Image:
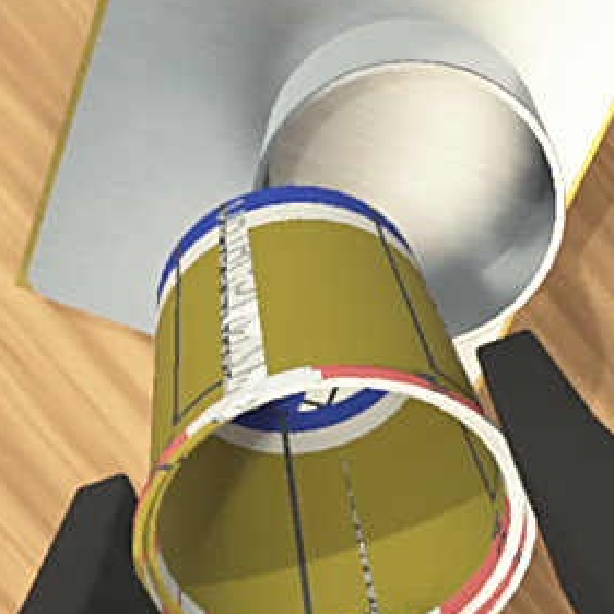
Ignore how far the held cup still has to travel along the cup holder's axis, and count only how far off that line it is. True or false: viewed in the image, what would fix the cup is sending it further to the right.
True
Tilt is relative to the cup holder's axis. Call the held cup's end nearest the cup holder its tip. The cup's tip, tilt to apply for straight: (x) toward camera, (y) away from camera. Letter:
y
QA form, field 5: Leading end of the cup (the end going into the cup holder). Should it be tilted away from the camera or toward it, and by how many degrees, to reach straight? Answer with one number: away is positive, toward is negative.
6°
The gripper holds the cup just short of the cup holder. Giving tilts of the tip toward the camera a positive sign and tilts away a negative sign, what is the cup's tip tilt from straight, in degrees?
+6°
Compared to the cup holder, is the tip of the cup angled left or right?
Left.
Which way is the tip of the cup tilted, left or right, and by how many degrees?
Left, 9 degrees
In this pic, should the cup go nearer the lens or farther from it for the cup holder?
Nearer
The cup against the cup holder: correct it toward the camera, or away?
toward the camera
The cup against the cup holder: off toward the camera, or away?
away
